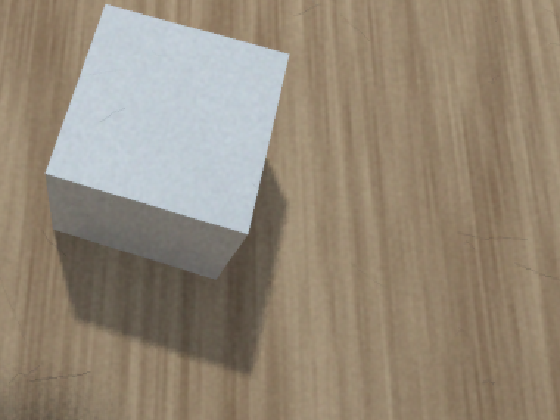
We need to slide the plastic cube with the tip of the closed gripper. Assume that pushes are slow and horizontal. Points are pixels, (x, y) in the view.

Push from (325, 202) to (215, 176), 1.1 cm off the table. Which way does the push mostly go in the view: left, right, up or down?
left

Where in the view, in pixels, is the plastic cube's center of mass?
(162, 147)

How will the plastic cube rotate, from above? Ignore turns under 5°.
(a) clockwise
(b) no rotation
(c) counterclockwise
b
